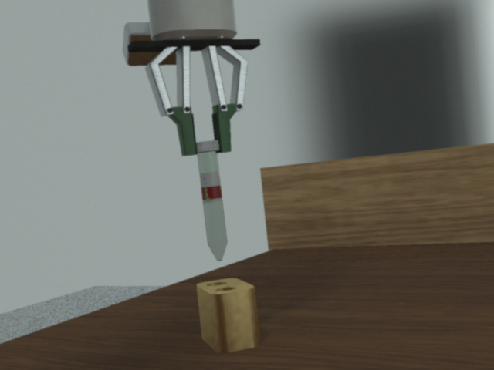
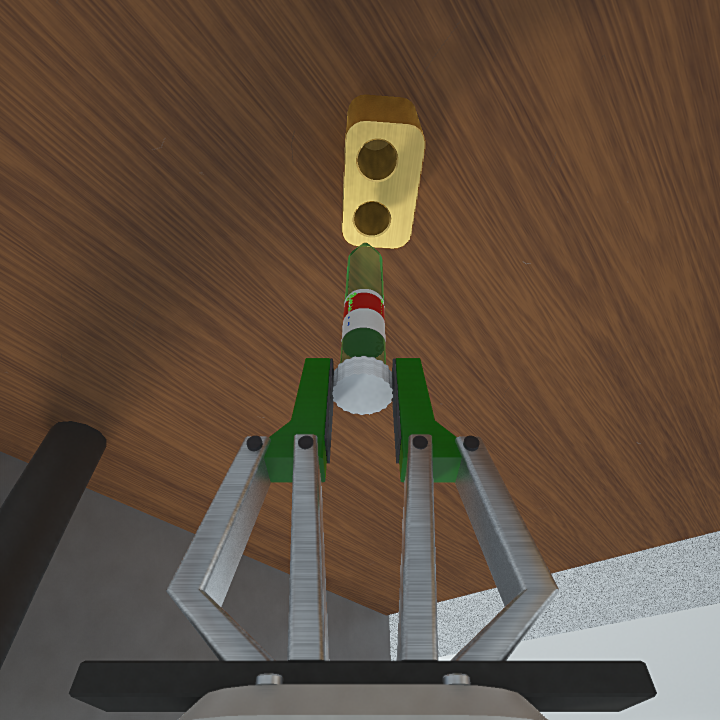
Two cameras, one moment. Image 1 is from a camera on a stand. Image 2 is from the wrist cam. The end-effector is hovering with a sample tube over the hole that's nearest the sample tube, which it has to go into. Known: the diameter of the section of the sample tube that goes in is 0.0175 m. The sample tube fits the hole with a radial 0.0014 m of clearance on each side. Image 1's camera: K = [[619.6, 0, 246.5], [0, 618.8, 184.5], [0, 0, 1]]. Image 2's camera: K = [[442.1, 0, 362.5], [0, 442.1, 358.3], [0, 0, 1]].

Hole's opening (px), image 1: [225, 288]
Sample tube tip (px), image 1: [219, 260]
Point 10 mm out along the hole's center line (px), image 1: [224, 277]
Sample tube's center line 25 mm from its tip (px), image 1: [216, 232]
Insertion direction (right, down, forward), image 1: [0.10, 0.99, 0.02]
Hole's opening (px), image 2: [371, 219]
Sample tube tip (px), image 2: [365, 246]
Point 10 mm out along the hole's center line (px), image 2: [372, 228]
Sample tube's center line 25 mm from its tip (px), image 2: [364, 271]
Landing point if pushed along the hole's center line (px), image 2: [365, 223]
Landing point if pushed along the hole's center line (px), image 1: [222, 289]
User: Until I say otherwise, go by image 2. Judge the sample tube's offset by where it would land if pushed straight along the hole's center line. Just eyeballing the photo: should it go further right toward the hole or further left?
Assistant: It should go further right.
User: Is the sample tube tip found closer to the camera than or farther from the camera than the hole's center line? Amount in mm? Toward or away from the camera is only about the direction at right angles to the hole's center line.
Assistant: 2 mm farther
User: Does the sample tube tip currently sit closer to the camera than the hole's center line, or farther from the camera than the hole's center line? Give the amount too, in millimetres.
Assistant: 2 mm farther
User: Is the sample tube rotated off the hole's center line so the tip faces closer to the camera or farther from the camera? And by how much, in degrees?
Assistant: 0 deg
